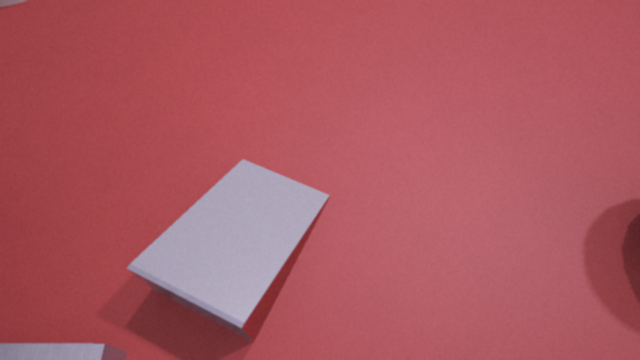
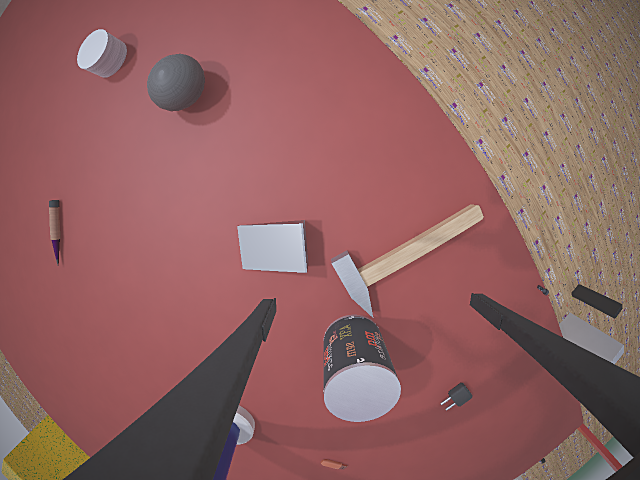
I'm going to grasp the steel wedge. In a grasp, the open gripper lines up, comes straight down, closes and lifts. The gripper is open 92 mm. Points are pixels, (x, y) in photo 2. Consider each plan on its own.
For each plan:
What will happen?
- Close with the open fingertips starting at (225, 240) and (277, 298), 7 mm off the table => It slips out of the fingers as they lift.
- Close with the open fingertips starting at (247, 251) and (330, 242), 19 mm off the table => It slips out of the fingers as they lift.
